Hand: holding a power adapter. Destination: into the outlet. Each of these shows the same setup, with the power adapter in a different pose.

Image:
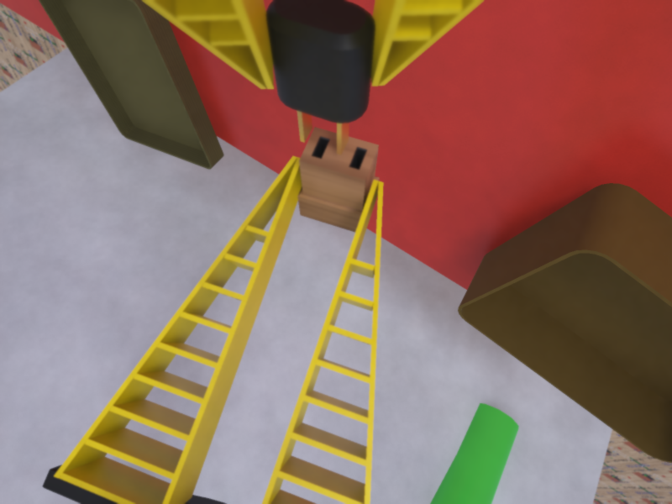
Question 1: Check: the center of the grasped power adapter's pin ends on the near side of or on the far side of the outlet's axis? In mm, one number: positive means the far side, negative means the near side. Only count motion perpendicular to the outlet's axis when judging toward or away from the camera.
+3.9
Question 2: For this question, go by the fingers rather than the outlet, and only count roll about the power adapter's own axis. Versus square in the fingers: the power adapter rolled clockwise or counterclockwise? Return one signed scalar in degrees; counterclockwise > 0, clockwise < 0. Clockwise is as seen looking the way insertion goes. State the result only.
-25
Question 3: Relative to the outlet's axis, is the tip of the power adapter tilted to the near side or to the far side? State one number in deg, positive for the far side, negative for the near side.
0
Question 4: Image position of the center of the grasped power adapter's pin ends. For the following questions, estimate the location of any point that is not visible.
(324, 141)
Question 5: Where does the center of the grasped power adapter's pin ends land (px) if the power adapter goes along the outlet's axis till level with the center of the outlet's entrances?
(324, 143)
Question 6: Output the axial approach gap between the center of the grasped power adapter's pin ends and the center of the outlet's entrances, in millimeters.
0.9 mm

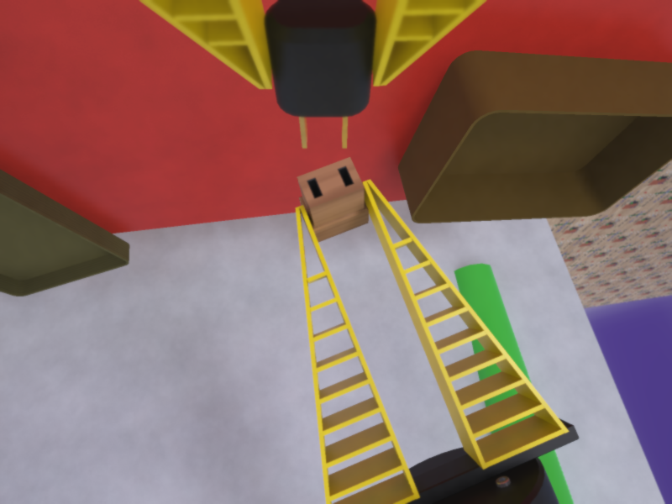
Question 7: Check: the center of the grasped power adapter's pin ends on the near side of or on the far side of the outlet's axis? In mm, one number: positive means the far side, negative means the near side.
-0.3
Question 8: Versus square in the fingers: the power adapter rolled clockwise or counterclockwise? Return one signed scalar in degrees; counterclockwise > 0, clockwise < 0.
-2
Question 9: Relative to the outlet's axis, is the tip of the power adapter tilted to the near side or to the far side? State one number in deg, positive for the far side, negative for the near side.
-5
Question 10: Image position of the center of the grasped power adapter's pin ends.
(324, 140)
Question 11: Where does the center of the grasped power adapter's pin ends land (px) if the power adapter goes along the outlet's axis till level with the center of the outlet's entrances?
(330, 182)
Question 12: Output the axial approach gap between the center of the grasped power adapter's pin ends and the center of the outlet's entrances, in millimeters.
29.6 mm

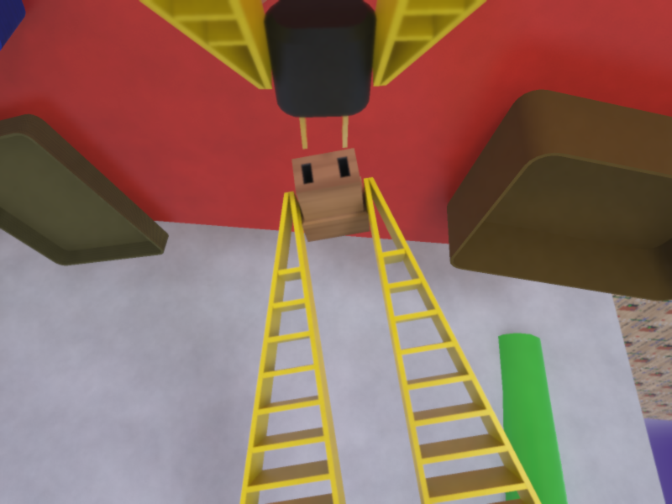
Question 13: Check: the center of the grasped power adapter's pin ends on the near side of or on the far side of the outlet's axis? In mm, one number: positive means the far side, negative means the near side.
+2.9
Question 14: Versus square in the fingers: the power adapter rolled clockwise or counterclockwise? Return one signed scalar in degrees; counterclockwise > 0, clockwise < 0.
0
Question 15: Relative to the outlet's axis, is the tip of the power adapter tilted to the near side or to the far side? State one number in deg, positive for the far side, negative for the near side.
+2
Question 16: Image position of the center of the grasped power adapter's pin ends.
(324, 140)
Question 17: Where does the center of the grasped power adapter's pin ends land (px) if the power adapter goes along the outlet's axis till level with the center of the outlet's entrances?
(328, 162)
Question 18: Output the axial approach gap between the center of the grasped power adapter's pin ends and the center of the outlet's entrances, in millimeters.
11.8 mm

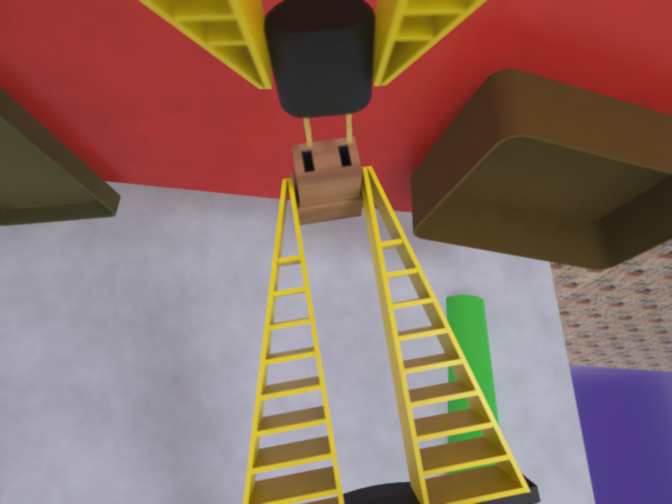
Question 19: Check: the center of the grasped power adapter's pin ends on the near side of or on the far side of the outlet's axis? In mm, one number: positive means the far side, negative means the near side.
+2.4
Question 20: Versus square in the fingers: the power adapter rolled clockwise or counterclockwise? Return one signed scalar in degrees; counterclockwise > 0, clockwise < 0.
+2
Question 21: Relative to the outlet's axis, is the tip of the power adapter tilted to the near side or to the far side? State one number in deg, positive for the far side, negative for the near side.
-3
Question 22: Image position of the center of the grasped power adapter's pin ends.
(329, 137)
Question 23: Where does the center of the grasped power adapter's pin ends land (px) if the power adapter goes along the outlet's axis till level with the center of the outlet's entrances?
(329, 152)
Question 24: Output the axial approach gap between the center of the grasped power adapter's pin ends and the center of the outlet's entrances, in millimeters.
9.1 mm
